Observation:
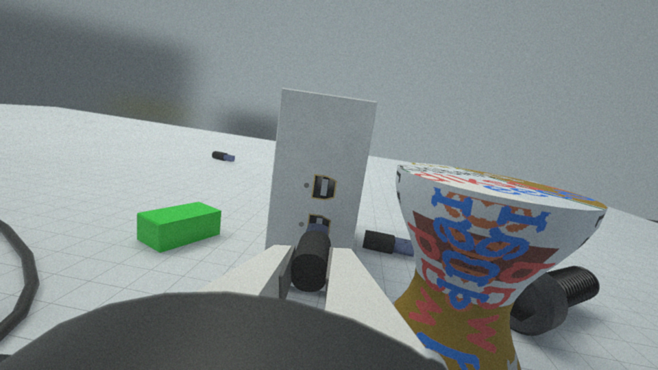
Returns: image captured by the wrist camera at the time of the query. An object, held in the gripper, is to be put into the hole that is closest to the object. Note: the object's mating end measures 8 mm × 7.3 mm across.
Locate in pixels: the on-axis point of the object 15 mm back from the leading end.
(314,250)
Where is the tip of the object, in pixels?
(318,233)
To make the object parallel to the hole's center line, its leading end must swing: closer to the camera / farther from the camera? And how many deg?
0°
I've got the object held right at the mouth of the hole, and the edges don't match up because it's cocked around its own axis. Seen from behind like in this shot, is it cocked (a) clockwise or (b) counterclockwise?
b
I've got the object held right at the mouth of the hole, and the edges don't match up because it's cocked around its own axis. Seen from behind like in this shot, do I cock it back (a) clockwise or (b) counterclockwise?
a
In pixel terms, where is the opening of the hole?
(318,226)
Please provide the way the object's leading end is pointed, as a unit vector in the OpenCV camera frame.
[0.06, -0.21, 0.98]
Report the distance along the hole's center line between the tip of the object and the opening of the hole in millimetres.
5.5 mm
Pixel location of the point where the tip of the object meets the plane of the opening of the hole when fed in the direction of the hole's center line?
(319,228)
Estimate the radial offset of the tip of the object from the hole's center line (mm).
0.8
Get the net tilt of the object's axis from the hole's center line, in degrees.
0
